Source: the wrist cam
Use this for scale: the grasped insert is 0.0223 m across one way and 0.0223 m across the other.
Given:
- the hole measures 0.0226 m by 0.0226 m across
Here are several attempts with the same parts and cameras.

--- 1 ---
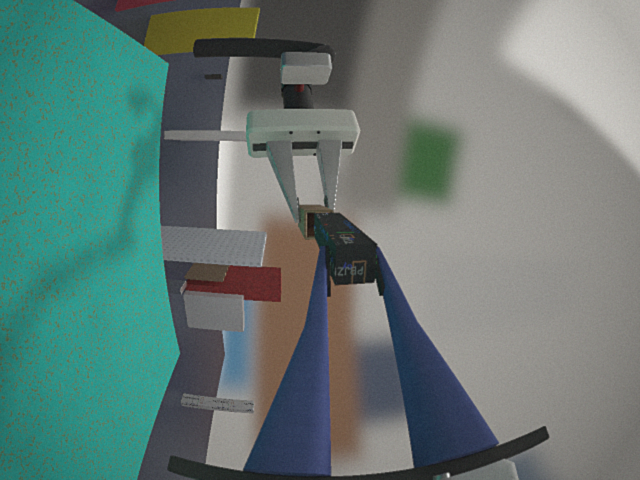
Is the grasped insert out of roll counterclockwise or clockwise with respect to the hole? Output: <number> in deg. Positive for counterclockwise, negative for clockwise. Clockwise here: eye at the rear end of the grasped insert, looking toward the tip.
0.0

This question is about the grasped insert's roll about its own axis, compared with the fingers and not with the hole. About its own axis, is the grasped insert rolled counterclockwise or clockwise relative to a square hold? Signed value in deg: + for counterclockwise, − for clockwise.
-0.6

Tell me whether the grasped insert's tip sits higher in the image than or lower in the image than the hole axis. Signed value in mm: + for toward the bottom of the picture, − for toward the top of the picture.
-1.6

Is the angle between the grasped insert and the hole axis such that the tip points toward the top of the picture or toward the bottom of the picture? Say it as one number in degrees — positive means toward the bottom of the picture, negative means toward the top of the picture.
-3.9
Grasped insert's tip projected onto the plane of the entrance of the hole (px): (324, 222)
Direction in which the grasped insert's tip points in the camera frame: [-0.13, -0.26, 0.96]

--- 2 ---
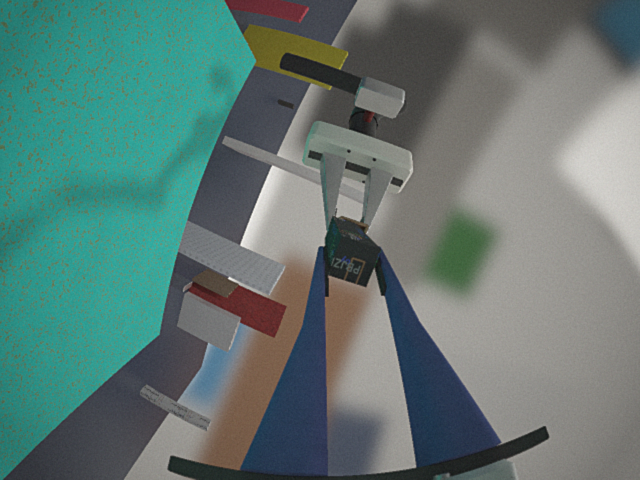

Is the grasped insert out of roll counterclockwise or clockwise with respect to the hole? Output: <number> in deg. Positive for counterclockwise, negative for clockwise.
-0.4

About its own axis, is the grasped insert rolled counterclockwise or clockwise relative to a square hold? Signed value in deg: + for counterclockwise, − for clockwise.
-18.9

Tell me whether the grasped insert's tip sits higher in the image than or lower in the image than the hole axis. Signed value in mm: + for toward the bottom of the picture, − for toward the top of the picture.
-2.9

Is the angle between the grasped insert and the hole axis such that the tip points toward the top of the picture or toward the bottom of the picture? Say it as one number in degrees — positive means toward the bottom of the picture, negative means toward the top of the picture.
-9.5
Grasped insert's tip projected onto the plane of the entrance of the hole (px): (339, 231)
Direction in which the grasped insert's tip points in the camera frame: [0.00, -0.19, 0.98]

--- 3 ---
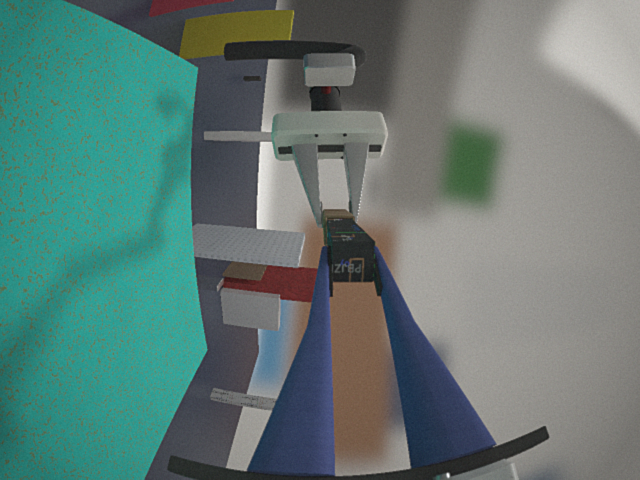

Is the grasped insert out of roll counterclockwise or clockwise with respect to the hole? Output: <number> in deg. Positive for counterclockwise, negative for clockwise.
0.0

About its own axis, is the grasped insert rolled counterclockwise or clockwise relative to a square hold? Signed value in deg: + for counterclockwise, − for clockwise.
0.0

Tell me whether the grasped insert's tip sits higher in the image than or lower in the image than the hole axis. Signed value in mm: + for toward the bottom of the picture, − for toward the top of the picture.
0.0

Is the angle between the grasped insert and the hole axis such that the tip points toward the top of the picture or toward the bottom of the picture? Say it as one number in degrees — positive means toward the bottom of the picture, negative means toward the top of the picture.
0.0
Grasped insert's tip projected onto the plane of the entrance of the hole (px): (339, 230)
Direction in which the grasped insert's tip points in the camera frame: [0.00, -0.19, 0.98]

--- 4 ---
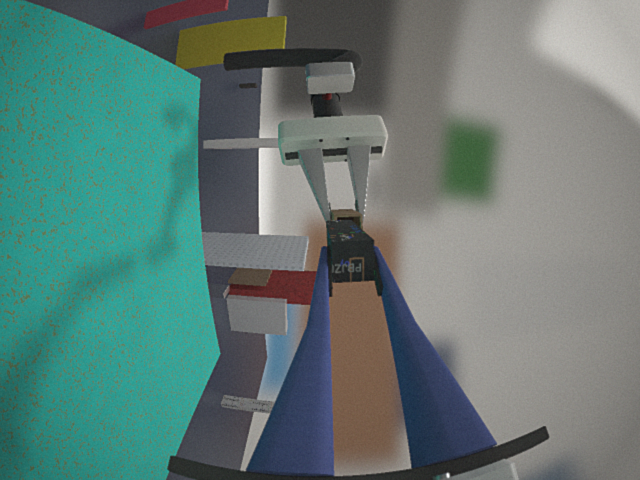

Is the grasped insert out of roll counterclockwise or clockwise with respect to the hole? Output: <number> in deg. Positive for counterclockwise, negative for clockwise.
-0.4

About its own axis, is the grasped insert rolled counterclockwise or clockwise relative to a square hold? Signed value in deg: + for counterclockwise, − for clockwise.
2.5

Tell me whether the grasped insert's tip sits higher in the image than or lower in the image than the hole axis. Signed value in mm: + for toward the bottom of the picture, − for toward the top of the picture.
1.0

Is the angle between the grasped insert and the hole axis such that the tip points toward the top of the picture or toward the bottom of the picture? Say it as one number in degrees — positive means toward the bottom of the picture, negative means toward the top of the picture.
0.1
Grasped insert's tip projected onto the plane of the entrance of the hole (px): (337, 229)
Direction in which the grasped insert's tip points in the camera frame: [-0.01, -0.18, 0.98]

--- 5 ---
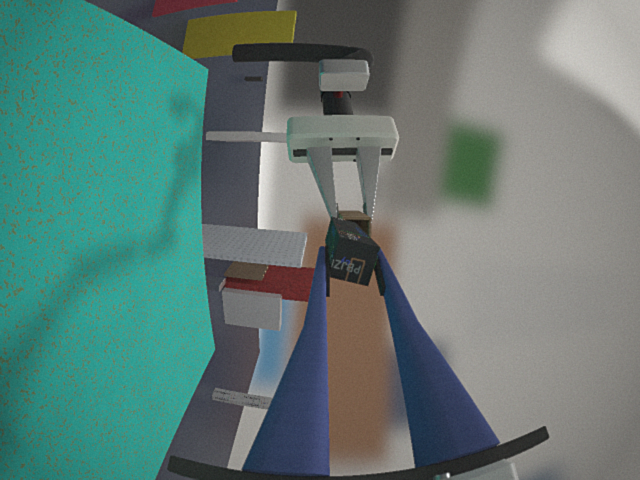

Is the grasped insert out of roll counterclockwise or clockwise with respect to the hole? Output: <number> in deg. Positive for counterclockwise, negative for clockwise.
-14.6

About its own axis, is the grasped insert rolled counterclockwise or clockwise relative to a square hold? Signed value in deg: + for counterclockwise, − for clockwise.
-14.6

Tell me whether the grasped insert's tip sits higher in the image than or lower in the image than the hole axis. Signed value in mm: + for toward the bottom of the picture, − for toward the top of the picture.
-2.3

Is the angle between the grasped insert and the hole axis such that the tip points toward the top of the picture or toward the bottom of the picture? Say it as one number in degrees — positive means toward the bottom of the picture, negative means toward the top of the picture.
0.0
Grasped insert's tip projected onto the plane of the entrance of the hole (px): (339, 229)
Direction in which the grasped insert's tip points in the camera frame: [0.00, -0.19, 0.98]

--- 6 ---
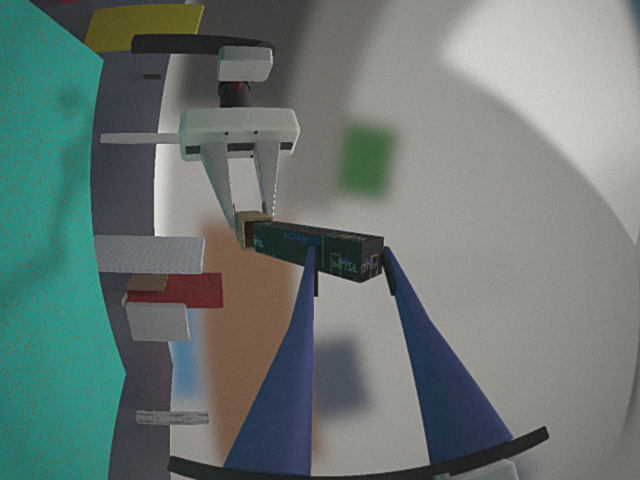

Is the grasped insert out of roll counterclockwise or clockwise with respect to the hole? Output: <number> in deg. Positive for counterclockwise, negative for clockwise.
0.0

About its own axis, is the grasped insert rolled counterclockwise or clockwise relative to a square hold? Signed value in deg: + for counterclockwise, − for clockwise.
-0.2
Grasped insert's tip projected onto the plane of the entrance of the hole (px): (262, 233)
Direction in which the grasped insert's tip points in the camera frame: [-0.72, -0.14, 0.68]

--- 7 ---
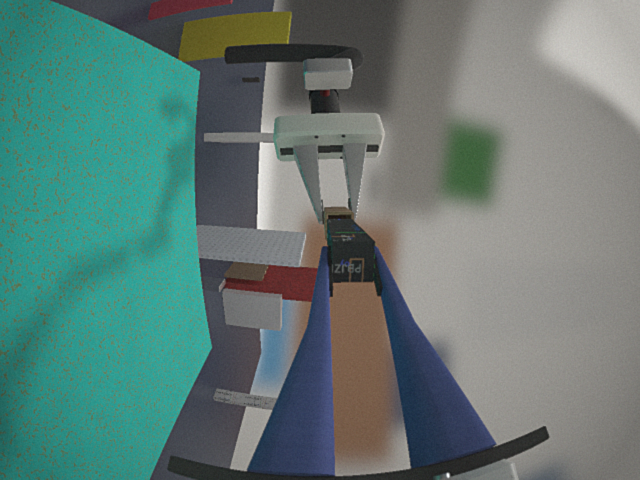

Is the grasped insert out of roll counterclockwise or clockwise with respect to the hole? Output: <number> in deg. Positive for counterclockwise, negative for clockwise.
-0.8

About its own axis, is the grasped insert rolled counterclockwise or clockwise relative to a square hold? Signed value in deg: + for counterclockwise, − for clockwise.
0.0

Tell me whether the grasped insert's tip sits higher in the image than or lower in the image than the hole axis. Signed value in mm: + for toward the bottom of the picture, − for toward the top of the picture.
1.6

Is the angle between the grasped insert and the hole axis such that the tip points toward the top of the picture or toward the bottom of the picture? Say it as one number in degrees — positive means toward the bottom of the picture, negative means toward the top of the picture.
-0.1
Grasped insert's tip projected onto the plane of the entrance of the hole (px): (338, 228)
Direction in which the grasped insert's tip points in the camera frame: [0.00, -0.19, 0.98]

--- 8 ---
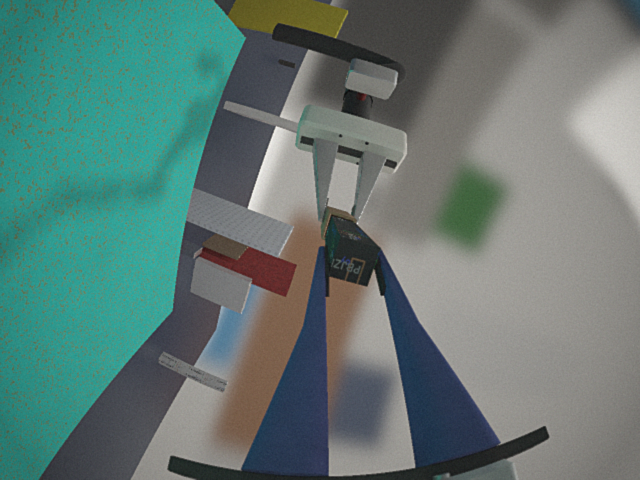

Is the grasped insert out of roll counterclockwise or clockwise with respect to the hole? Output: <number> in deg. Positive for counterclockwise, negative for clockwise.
0.0

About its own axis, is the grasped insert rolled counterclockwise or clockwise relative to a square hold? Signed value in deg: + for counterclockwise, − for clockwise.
-16.3

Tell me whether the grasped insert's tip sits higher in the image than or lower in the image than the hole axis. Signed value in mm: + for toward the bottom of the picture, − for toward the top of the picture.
0.0

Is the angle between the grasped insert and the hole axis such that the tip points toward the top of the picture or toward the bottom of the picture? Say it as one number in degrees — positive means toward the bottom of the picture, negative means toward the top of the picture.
0.0
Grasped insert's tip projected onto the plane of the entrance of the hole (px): (338, 229)
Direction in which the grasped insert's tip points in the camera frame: [0.00, -0.19, 0.98]
